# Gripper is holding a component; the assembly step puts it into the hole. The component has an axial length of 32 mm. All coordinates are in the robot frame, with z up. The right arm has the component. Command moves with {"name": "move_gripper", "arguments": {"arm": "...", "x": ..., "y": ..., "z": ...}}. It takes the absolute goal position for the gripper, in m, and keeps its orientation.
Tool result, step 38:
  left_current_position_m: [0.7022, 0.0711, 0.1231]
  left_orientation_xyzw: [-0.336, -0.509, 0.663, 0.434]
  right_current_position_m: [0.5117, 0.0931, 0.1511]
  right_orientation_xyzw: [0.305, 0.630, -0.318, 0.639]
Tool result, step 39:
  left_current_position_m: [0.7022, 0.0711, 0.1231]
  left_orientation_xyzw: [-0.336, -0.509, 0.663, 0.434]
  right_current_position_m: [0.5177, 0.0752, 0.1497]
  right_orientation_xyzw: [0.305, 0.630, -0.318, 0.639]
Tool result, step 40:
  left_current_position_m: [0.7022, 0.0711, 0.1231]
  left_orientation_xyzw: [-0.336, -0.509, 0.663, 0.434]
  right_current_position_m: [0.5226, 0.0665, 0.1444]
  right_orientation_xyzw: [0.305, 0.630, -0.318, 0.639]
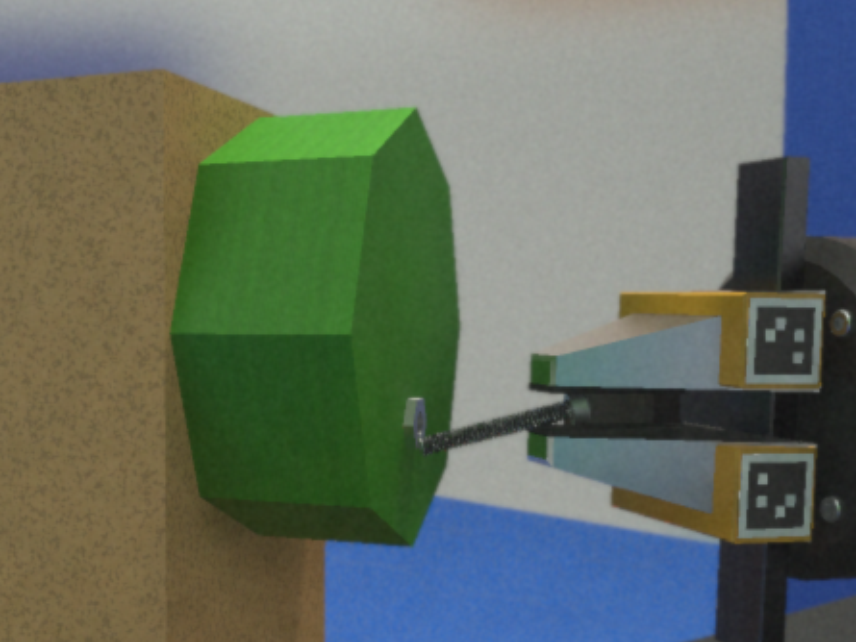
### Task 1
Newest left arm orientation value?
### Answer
[-0.336, -0.509, 0.663, 0.434]

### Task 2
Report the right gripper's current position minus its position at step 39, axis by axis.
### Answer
[0.0049, -0.0087, -0.0053]

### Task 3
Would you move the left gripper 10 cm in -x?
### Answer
{"name": "move_gripper", "arguments": {"arm": "left", "x": 0.6022, "y": 0.0711, "z": 0.1231}}
